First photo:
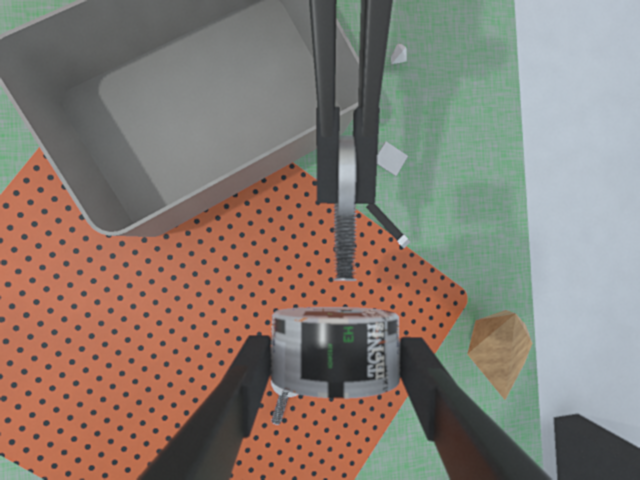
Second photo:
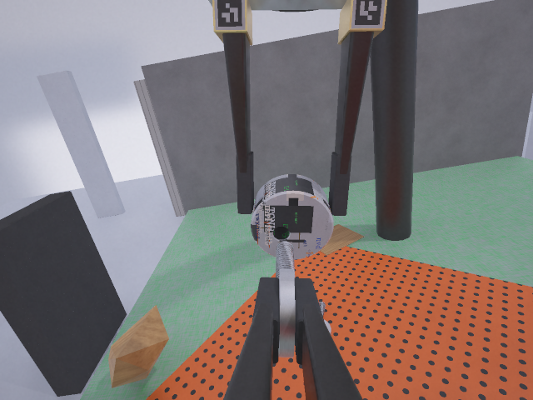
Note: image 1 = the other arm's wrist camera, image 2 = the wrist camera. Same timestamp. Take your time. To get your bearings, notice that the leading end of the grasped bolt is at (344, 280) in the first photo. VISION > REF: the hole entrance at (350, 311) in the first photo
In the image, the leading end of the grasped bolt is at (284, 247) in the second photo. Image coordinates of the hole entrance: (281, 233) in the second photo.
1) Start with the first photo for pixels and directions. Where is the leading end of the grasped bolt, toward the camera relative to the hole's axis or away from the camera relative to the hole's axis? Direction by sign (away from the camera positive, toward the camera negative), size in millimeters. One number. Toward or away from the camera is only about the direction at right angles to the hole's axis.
0.7
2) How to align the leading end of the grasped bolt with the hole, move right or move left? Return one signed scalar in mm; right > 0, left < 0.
2.1
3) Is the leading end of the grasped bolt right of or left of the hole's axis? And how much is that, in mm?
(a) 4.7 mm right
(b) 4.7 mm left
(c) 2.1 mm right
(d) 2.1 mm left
d
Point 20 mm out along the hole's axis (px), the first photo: (349, 262)
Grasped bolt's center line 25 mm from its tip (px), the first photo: (345, 221)
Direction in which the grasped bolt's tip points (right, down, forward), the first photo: [-0.01, 0.99, -0.11]
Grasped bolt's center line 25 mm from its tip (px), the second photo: (285, 279)
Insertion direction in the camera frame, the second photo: [0.05, -0.47, 0.88]
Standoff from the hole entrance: 12.4 mm
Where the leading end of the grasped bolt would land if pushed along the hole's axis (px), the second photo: (284, 235)
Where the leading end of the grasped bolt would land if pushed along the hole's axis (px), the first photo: (344, 310)
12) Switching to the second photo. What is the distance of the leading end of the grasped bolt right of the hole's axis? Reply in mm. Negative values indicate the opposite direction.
2.0
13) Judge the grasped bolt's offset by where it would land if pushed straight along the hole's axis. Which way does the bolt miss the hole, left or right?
right
